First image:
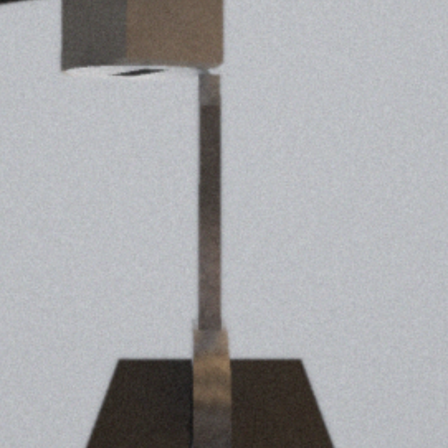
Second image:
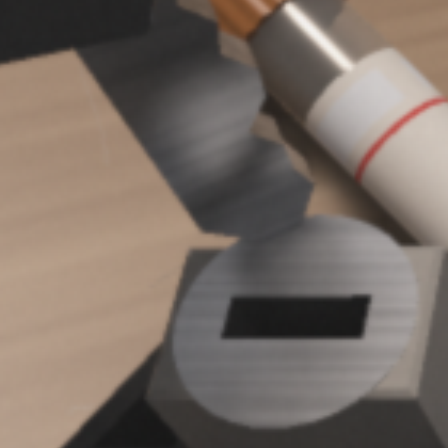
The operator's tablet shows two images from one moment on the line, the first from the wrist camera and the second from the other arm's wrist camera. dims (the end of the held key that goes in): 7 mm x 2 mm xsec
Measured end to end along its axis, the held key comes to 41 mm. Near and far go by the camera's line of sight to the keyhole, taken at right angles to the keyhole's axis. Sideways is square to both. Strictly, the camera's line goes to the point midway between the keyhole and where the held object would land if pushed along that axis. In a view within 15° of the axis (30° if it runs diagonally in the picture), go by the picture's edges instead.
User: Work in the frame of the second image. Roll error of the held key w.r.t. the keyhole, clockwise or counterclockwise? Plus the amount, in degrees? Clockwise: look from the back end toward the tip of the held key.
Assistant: Counterclockwise, 29°

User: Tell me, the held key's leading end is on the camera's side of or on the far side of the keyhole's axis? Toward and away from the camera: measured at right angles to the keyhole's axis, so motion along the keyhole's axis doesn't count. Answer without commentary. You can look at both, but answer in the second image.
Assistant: Far side

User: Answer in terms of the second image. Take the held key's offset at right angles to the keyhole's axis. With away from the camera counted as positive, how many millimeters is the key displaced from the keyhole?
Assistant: 6 mm
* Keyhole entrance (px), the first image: (138, 72)
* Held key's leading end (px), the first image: (209, 75)
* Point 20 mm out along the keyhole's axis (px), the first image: (137, 295)
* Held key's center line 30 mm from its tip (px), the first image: (208, 408)
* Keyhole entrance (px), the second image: (297, 317)
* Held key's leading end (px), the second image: (277, 220)
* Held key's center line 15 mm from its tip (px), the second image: (177, 58)
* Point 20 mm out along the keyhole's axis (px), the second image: (154, 101)
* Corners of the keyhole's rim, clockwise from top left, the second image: (231, 296), (372, 295), (363, 338), (220, 339)
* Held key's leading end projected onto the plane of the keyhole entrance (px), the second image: (278, 222)
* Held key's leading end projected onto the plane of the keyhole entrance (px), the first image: (209, 73)
